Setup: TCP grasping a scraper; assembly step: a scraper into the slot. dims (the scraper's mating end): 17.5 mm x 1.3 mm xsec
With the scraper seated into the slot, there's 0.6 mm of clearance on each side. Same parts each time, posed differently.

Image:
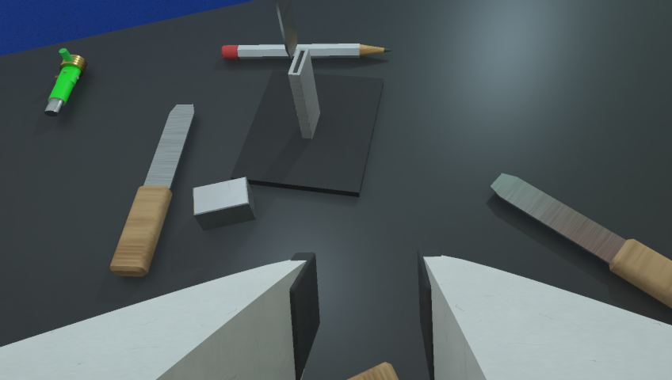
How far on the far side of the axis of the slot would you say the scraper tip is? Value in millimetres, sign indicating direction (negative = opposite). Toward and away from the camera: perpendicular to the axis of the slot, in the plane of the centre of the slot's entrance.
1.7
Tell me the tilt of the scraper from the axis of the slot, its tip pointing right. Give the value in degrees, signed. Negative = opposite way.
0.0
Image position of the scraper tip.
x=293, y=52
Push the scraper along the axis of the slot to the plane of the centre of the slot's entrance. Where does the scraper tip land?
x=295, y=59
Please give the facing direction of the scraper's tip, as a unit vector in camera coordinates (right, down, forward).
[0.09, 0.57, 0.82]

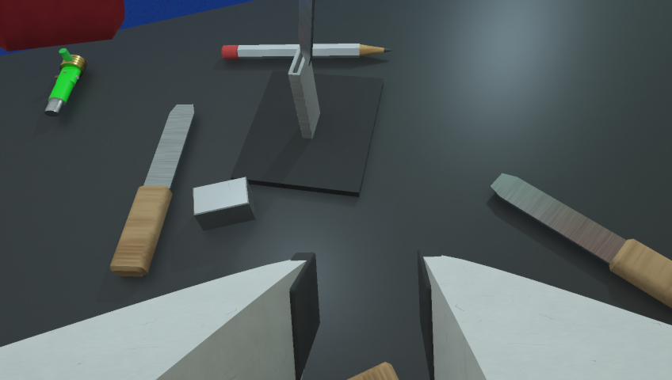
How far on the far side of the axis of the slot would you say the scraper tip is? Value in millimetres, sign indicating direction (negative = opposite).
-2.7
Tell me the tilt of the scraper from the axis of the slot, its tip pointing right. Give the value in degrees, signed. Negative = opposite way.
-9.2
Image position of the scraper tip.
x=304, y=58
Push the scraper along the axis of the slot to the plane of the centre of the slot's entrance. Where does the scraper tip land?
x=305, y=62
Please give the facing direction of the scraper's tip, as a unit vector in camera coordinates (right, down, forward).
[-0.07, 0.54, 0.84]
